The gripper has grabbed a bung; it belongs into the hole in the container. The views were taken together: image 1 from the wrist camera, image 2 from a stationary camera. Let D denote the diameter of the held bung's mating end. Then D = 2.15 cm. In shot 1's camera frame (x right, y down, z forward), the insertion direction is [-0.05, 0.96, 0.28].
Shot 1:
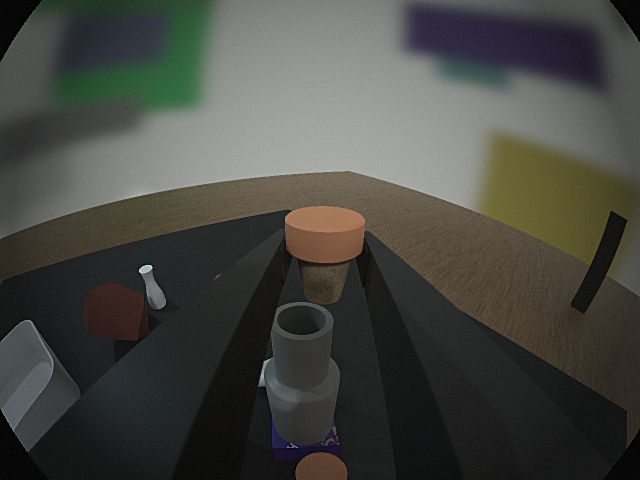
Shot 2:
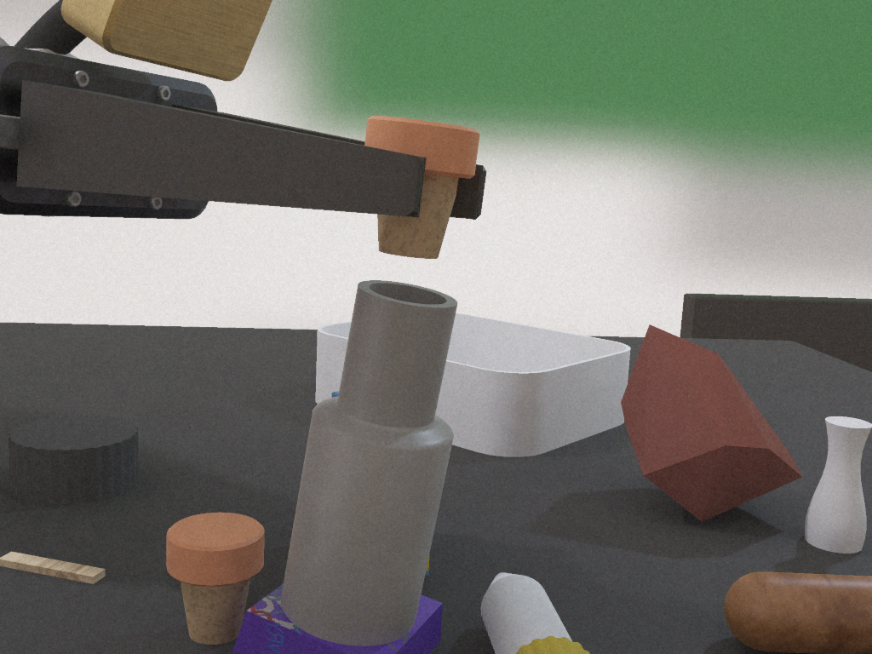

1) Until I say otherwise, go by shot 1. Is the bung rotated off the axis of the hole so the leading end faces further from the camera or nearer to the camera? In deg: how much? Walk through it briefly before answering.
Leading end at [323, 292]
30 mm back along its center line: [324, 228]
If it were straight, that would be at [326, 226]
The difference has a component of 1.8 px nearer to the camera
At about 0.65 px/mm, that's 1.8 / 0.65 = 2.8 mm
Its tail end leans asin(2.8 / 30) = 5° that way, so its leading end points further from the camera
Answer: Further, 5°
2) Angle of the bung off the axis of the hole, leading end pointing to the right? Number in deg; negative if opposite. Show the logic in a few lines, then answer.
Leading end at [323, 292]
30 mm back along its center line: [324, 228]
If it were straight, that would be at [326, 226]
The difference has a component of 2.4 px to the left
At about 2.58 px/mm, that's 2.4 / 2.58 = 0.9 mm
Its tail end leans asin(0.9 / 30) = 2° that way, so its leading end points to the right
Answer: +2
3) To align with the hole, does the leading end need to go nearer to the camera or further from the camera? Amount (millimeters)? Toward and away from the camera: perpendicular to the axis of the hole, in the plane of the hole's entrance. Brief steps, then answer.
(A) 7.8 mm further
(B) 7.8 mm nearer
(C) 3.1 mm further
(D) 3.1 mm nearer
Shot 1: leading end at [323, 292], hole at [301, 319]
Shot 2: leading end at [408, 254], hole at [407, 293]
Let g be the gap along the axis, d the offset away from shot 1's camera, and s the offset to the right in shot 1
s ≈ 9.2 mm
In shot 1 it looks 11.6 mm out along the axis: 0.79 g + 0.61 d - 0.03 s = 11.6
In shot 2 it looks -1.8 mm across the axis (right is positive): 0.87 d - 0.49 s = -1.8
Solving: g = 12.6 mm, d = 3.1 mm
Answer: D
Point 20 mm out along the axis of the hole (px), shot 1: [301, 280]
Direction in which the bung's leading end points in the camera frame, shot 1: [-0.03, 0.93, 0.37]
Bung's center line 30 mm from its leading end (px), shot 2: [421, 142]
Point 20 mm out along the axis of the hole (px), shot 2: [420, 224]
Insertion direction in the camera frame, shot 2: [-0.19, 0.95, 0.23]
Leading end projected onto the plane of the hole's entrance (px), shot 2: [400, 299]
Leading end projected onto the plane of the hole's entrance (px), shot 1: [321, 315]
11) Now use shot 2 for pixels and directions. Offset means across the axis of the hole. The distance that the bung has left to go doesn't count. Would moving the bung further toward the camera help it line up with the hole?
No
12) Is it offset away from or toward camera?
Toward
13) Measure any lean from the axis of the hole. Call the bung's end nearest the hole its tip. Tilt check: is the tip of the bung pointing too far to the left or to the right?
right
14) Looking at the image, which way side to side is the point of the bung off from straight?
Right
